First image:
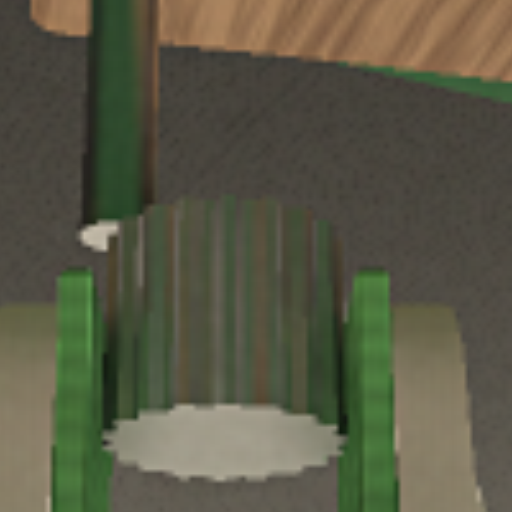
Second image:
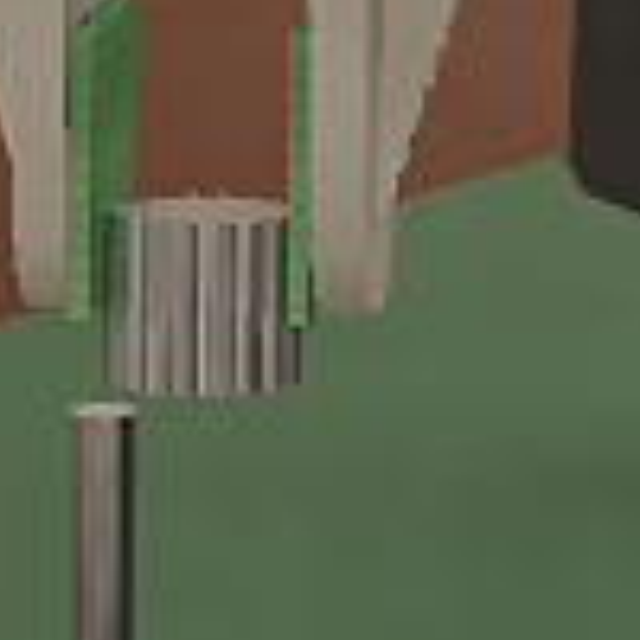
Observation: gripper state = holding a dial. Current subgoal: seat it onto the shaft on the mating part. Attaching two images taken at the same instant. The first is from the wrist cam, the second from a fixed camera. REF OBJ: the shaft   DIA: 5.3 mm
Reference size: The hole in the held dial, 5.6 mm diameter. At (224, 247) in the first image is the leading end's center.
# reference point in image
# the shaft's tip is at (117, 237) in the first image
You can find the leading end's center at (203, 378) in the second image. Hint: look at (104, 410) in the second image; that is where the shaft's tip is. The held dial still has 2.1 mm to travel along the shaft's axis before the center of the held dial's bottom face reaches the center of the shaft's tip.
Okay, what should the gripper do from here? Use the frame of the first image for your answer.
Tilt the dial's rear end 2° further from the camera, pivoting on its leading end. Shift the dial 7.4 mm to the left and 3.5 mm further from the camera. Then push it straight on.
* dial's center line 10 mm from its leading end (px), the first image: (224, 387)
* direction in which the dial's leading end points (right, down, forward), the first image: [0.01, -0.92, 0.39]
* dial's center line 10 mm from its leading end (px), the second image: (204, 257)
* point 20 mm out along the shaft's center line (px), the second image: (106, 168)
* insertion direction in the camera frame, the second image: [-0.03, 0.99, 0.11]
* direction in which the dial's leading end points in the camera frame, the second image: [-0.02, 1.00, 0.07]
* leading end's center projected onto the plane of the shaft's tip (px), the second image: (202, 404)
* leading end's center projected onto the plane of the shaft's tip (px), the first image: (224, 218)
